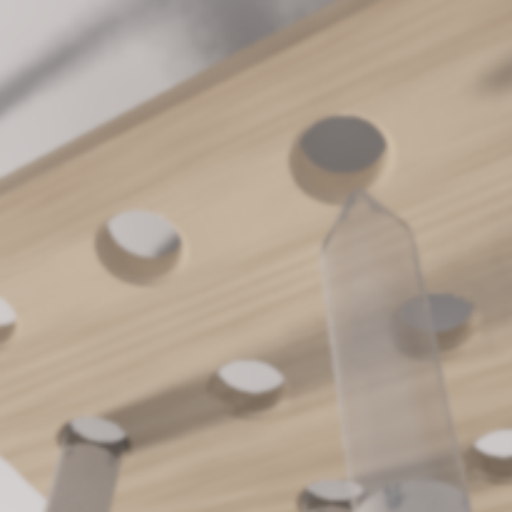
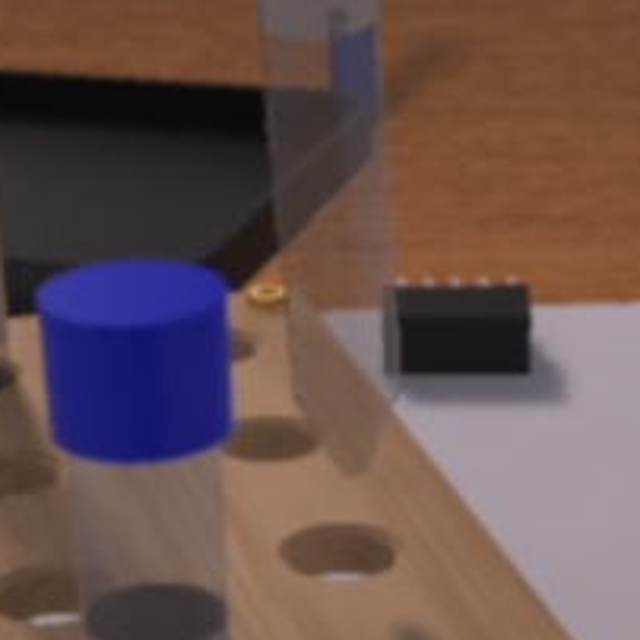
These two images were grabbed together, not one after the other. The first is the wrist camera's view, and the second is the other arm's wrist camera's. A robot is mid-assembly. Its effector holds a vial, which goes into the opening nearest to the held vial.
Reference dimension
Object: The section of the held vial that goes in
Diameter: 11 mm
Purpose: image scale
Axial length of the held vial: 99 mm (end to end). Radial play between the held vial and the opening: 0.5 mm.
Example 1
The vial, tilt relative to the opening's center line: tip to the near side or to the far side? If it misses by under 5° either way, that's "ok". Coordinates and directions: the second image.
far side
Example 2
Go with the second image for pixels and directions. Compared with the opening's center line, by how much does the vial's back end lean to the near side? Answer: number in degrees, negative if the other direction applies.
8
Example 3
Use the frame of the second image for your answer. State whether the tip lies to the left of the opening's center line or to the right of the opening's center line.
right
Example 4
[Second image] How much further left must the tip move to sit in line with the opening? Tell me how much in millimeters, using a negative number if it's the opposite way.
1.4
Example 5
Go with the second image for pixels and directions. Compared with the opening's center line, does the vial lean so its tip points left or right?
right
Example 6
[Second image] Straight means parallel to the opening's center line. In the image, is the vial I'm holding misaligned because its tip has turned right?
Yes
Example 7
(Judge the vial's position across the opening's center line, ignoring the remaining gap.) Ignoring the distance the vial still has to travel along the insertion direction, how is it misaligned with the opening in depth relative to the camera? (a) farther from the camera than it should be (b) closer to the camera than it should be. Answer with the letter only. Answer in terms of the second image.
b
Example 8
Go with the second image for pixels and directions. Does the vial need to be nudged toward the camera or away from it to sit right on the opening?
Away from it
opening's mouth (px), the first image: (341, 160)
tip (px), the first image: (358, 198)
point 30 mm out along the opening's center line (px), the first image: (327, 317)
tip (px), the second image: (353, 470)
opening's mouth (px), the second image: (341, 550)
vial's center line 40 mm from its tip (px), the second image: (325, 111)
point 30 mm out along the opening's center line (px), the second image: (335, 286)
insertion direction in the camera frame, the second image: [0.02, 0.86, 0.52]
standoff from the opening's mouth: 10.8 mm
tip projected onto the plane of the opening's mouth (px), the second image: (354, 562)
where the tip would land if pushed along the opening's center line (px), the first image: (362, 146)
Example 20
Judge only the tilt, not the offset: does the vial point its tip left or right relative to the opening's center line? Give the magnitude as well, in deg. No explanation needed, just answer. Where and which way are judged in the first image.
left, 9°
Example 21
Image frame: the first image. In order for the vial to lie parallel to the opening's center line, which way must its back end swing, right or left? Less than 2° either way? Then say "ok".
left
